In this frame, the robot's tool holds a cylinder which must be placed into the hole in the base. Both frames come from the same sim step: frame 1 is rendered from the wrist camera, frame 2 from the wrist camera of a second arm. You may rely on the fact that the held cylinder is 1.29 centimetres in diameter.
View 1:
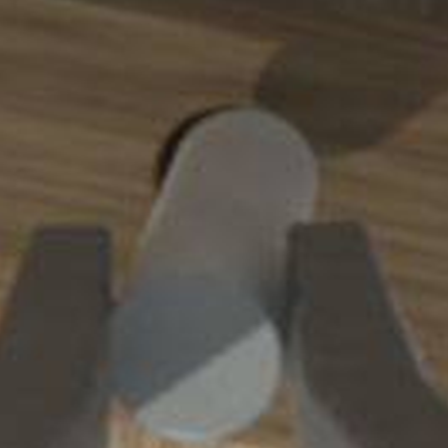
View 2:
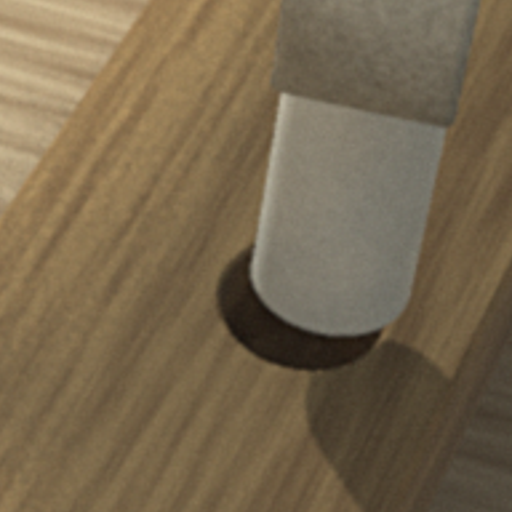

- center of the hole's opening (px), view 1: (231, 178)
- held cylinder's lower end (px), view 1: (245, 177)
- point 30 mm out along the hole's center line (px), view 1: (228, 311)
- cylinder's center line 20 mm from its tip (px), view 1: (219, 262)
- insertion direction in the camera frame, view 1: [0.02, -0.21, 0.98]
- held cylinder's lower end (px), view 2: (331, 278)
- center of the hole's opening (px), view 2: (304, 302)
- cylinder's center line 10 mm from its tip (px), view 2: (349, 185)
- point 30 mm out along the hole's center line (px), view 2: (348, 43)
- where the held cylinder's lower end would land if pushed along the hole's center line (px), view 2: (323, 319)
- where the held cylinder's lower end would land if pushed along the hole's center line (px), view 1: (245, 158)
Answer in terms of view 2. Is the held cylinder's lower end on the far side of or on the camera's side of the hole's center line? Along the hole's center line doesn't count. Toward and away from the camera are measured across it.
camera's side
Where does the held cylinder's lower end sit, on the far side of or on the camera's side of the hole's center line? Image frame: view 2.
camera's side
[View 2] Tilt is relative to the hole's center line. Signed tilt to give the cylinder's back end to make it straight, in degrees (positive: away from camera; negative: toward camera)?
-6°
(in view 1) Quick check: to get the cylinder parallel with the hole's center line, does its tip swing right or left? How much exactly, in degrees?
left, 6°
